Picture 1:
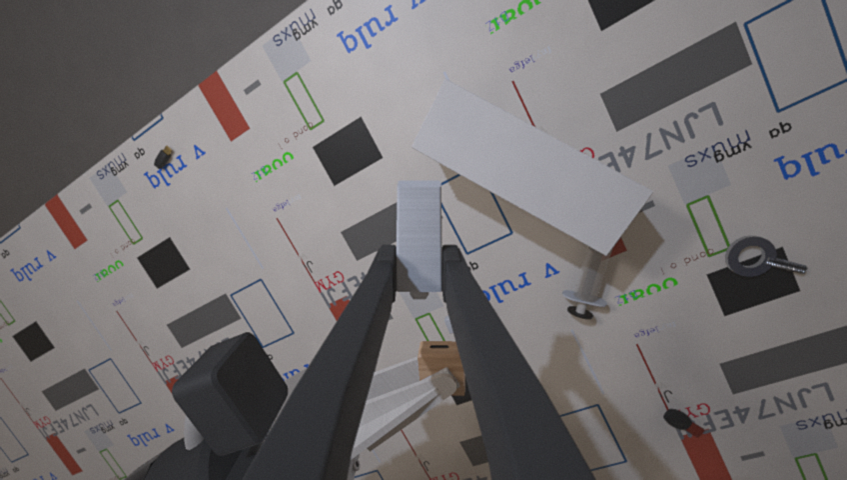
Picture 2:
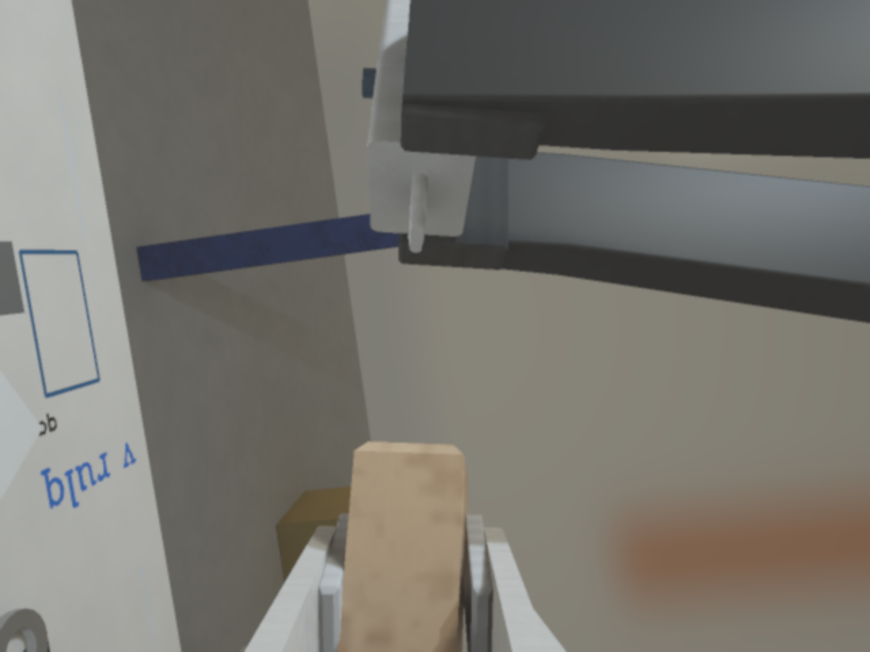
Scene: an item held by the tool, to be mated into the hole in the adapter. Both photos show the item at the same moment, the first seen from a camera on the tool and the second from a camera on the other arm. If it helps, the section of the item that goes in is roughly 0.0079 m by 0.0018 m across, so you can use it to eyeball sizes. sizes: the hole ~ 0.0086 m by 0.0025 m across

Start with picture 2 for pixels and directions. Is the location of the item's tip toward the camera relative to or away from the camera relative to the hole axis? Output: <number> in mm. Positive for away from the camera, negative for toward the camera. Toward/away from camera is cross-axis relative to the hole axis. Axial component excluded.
-7

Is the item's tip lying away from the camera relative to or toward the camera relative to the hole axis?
Toward

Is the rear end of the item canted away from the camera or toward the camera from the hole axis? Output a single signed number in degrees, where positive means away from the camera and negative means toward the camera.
+4.5

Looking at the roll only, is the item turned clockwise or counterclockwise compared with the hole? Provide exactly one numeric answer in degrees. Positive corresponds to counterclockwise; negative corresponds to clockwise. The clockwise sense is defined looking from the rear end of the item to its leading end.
+6.8

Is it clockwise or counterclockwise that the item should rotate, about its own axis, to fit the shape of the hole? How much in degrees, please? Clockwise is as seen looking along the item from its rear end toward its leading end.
6.8 degrees clockwise
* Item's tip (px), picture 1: [419, 298]
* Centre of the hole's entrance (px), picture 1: [439, 346]
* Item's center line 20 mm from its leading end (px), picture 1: [419, 254]
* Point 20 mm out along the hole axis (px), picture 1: [436, 307]
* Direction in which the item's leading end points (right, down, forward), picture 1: [0.00, 0.93, 0.36]
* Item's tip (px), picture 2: [416, 239]
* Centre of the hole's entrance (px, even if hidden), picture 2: [413, 456]
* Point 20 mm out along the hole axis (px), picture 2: [423, 293]
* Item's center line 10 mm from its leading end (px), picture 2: [420, 168]
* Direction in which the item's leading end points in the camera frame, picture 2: [-0.04, 0.91, -0.41]
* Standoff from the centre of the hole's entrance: 24 mm
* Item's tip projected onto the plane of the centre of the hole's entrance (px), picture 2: [403, 444]
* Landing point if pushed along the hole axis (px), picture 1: [423, 346]
